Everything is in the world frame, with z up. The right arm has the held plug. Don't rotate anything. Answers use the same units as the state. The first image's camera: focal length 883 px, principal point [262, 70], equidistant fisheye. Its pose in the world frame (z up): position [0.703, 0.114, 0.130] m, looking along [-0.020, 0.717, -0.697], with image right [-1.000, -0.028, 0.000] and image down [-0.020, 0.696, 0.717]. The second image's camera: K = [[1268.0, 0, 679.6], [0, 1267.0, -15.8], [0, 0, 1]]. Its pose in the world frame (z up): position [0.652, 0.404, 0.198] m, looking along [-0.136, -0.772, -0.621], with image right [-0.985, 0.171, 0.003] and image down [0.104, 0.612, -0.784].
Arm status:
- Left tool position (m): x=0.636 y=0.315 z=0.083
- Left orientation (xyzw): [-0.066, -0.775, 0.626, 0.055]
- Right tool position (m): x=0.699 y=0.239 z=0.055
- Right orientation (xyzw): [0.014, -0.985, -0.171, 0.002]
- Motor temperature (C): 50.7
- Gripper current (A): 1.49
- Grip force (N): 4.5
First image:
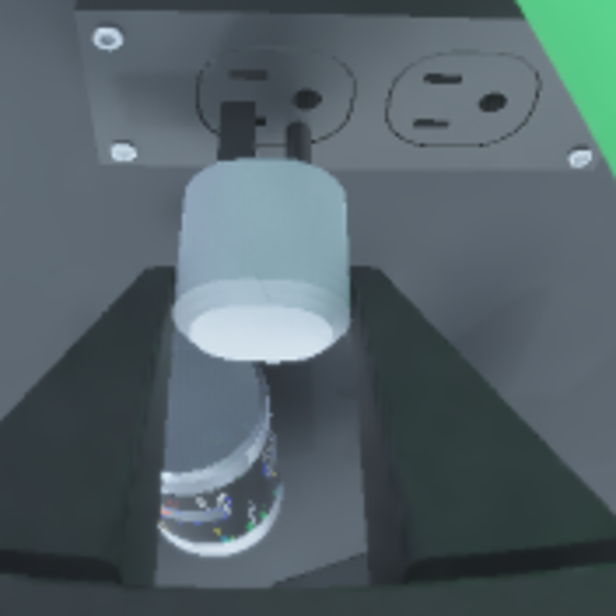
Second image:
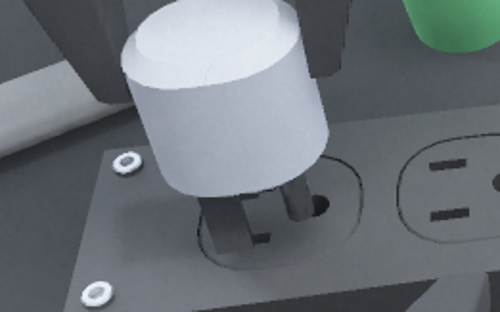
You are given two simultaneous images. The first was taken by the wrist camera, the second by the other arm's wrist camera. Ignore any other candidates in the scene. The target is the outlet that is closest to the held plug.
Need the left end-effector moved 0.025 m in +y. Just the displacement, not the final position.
x=0.000 y=0.025 z=0.000

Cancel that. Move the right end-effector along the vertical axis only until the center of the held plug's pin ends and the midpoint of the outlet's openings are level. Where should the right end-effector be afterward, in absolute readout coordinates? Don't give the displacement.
x=0.699 y=0.239 z=0.052
